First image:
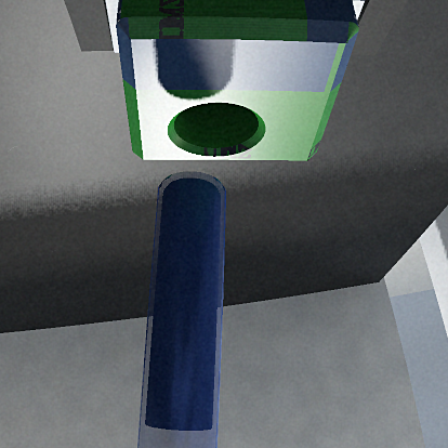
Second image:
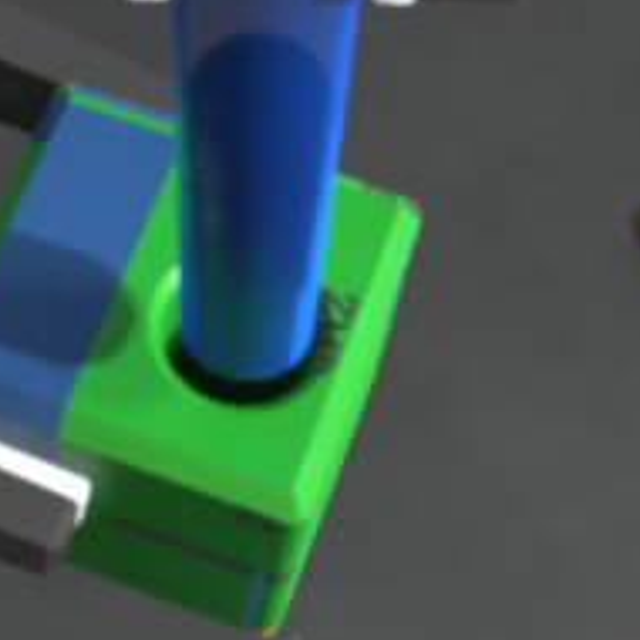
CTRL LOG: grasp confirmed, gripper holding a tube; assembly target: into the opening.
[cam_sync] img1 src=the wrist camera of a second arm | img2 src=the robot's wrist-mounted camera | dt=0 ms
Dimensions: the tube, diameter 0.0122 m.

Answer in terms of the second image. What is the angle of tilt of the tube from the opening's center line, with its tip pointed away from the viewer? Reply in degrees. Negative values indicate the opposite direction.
3
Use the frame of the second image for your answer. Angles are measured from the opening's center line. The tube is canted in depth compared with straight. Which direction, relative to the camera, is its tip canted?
Away from the camera
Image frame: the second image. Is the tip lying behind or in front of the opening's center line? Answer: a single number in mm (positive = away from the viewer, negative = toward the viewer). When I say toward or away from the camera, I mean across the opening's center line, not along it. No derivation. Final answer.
-5
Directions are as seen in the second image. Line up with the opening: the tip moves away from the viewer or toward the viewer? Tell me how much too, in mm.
5 mm away
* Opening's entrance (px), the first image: (216, 131)
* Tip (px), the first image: (192, 187)
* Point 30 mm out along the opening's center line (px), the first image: (220, 286)
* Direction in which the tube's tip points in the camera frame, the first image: [0.06, -0.89, 0.46]
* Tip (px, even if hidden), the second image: (246, 323)
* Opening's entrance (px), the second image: (241, 327)
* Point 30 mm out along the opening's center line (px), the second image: (262, 174)
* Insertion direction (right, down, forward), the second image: [0.02, 0.36, 0.93]
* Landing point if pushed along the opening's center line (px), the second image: (239, 371)
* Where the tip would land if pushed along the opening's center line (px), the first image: (192, 135)
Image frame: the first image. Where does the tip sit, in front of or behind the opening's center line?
Behind
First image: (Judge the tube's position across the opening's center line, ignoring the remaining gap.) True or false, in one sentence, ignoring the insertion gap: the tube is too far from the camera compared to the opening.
True, it is too far from the camera.
